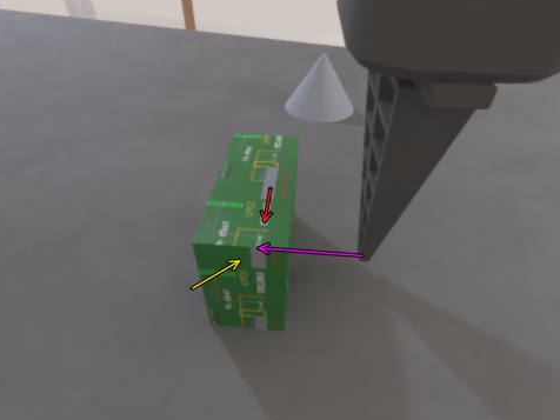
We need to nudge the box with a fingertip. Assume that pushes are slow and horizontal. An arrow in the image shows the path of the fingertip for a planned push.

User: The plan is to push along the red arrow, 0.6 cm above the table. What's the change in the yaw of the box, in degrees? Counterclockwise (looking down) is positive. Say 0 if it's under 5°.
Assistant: 0

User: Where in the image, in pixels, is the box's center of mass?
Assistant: [257, 224]

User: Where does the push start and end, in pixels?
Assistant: From [270, 188] to [264, 221]
